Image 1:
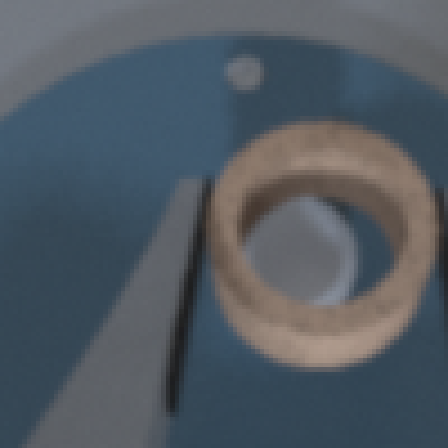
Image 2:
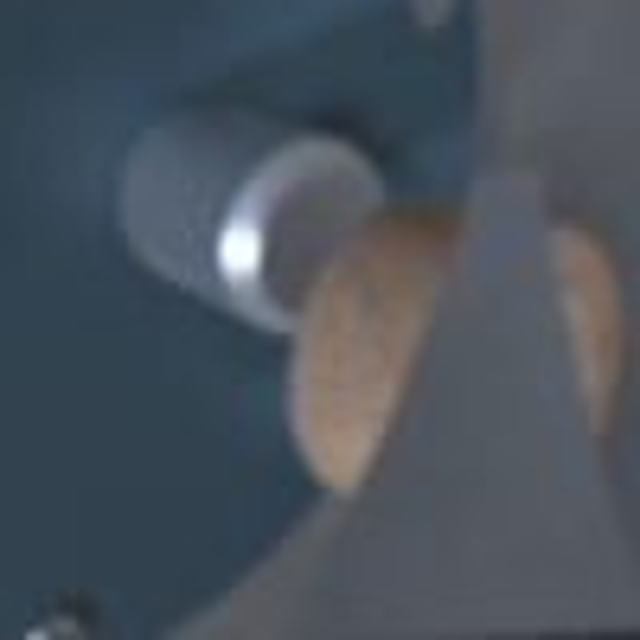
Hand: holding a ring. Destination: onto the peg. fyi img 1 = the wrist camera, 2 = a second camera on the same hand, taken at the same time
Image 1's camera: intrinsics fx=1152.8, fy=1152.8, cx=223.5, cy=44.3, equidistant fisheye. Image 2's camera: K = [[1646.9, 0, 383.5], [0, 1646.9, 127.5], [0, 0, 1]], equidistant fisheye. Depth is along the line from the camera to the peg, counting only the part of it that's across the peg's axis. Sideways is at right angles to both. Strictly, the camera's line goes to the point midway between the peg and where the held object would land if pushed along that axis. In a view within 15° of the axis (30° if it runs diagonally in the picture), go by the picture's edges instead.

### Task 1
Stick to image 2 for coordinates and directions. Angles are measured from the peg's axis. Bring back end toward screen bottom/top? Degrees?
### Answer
Toward screen bottom, 6°

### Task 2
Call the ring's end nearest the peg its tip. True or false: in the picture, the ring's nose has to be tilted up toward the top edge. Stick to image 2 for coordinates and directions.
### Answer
True

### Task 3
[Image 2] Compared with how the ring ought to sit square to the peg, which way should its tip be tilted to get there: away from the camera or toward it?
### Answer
Away from the camera

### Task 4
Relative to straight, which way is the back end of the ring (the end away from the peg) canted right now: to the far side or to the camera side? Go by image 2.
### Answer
Far side

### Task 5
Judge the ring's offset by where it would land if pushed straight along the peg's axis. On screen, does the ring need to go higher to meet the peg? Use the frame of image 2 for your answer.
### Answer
Yes

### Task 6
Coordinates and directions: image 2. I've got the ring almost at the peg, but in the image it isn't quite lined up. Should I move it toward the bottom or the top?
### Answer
top

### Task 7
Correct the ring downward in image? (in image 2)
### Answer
No
